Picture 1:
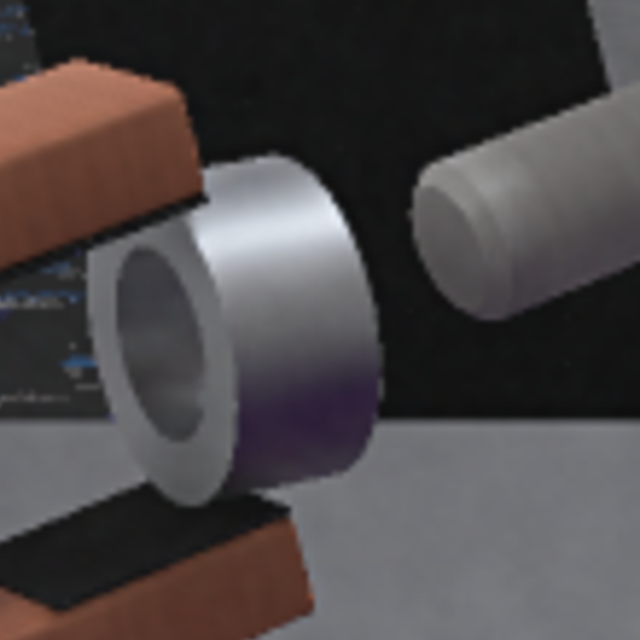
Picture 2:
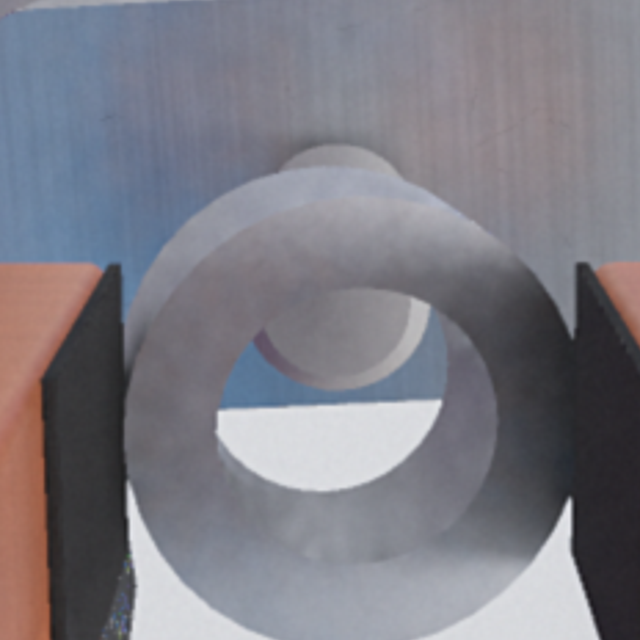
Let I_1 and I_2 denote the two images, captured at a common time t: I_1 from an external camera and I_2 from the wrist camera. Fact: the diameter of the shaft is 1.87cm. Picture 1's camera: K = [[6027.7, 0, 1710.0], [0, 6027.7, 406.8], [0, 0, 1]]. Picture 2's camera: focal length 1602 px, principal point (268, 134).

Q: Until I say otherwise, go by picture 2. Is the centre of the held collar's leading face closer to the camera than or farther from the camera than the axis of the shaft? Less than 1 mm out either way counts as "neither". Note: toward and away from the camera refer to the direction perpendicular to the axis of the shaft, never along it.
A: neither
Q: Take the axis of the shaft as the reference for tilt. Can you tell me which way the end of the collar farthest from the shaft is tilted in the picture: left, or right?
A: Right
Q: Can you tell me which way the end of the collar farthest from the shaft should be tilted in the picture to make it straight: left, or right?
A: Left
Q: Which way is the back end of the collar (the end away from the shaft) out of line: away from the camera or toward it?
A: Toward it
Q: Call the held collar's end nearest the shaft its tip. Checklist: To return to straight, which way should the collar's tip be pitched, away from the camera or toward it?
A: The tip should be pitched 3° toward the camera.
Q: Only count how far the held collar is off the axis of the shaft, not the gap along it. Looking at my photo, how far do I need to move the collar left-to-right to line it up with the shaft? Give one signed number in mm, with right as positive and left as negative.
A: +1 mm
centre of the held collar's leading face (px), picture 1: (304, 315)
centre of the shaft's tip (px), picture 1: (449, 248)
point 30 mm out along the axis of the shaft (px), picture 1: (213, 343)
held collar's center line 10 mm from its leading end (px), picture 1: (219, 332)
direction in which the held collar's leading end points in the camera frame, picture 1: [0.77, -0.19, 0.61]
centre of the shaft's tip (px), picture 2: (335, 305)
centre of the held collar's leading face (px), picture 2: (325, 369)
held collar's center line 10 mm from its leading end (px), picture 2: (344, 402)
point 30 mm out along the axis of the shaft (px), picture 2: (332, 407)
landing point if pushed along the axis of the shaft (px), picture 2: (327, 309)
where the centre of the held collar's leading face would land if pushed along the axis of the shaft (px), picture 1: (452, 255)
